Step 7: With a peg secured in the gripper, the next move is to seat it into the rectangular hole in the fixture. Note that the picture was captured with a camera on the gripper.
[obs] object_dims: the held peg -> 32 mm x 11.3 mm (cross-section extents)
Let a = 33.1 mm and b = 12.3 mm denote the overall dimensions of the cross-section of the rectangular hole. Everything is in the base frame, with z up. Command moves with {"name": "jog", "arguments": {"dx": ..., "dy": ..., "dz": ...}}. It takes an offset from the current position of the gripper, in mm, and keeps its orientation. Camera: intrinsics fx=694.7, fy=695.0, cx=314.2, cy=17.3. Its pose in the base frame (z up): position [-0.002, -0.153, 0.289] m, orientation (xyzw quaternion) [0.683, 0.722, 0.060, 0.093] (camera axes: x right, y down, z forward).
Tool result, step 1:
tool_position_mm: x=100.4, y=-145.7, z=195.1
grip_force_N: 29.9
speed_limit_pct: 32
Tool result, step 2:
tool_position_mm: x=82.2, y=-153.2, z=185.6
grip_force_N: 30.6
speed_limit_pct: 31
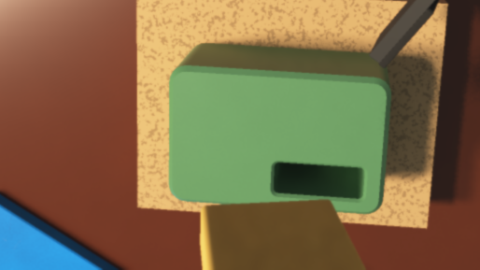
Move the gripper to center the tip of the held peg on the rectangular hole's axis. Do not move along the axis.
{"name": "jog", "arguments": {"dx": 26.7, "dy": 10.4, "dz": 0.0}}

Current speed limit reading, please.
31%

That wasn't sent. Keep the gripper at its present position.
{"name": "jog", "arguments": {"dx": 0.0, "dy": 0.0, "dz": 0.0}}

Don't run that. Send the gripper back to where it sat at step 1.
{"name": "jog", "arguments": {"dx": 18.2, "dy": 7.5, "dz": 9.5}}
